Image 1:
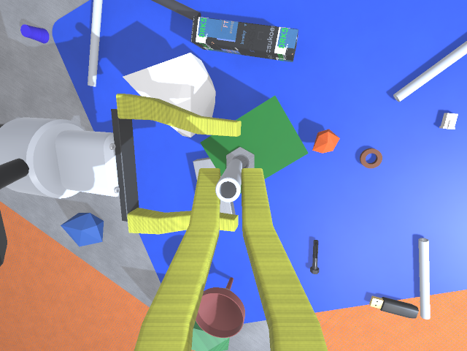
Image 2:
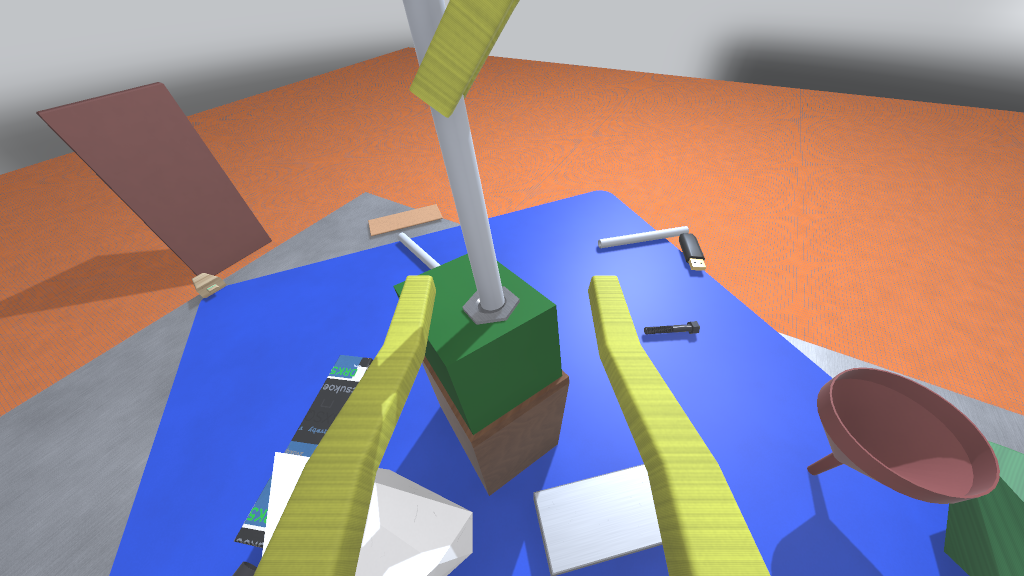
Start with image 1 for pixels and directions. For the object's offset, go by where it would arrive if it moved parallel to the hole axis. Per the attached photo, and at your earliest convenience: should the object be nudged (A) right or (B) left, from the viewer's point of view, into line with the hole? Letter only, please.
A
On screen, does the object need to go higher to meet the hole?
Yes
